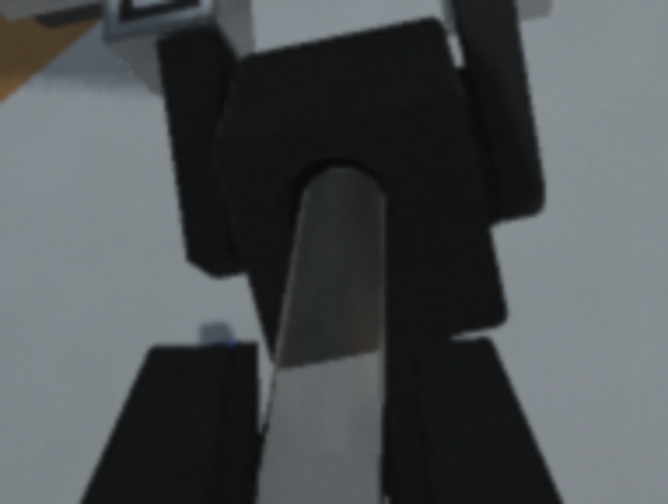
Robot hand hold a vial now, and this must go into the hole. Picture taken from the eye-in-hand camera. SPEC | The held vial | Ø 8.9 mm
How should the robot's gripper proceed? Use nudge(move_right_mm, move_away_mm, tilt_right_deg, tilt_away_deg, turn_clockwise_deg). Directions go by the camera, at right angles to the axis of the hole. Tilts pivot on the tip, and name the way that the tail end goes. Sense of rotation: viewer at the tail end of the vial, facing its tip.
nudge(-0.8, 6.5, 2, 2, 0)
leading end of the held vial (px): (344,201)
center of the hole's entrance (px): (336,208)
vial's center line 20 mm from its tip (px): (332,336)
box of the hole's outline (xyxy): [284, 161, 388, 253]
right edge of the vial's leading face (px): (381,203)
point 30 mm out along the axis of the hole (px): (329,423)
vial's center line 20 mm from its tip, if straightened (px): (341,343)
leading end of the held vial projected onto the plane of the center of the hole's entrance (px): (344,159)
